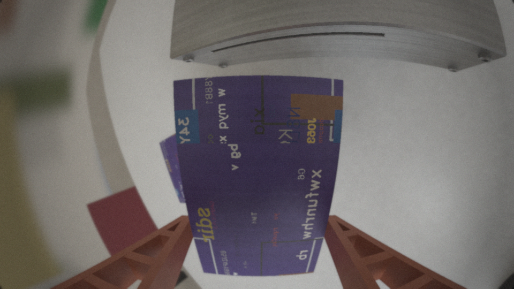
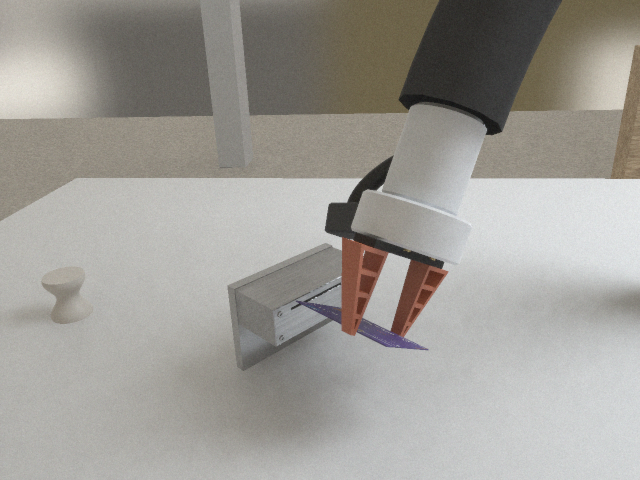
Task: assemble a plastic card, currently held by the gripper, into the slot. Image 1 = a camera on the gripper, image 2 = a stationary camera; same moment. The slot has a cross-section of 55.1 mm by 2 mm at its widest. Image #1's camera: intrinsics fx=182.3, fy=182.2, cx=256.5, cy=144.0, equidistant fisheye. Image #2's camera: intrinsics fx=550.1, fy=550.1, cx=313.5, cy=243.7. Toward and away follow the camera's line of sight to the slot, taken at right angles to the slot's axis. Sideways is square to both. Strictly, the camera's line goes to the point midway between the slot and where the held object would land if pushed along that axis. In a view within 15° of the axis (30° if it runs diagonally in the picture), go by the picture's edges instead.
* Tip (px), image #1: (258, 75)
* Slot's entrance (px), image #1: (283, 37)
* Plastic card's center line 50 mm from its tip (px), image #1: (258, 220)
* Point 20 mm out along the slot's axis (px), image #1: (284, 106)
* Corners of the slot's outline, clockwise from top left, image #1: (209, 51), (383, 33), (382, 36), (213, 52)
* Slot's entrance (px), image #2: (317, 295)
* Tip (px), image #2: (319, 304)
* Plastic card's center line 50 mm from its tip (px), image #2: (367, 328)
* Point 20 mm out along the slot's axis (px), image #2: (335, 304)
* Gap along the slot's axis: 11 mm
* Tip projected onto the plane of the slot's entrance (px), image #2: (309, 299)
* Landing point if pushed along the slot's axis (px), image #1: (258, 41)
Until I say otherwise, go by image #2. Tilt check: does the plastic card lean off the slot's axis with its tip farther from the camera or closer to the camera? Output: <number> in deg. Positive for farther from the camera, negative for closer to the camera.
0
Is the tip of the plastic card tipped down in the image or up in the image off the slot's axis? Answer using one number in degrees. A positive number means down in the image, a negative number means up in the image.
0
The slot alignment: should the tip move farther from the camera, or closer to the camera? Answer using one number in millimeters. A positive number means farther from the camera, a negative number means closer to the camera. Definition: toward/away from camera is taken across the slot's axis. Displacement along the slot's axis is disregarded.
6
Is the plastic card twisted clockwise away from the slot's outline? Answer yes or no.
Yes
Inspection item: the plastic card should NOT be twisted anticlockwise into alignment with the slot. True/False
False
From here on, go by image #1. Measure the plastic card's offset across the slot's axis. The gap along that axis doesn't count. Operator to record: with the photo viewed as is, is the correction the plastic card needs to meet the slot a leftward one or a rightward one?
Rightward
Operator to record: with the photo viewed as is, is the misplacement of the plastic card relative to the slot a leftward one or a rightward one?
Leftward
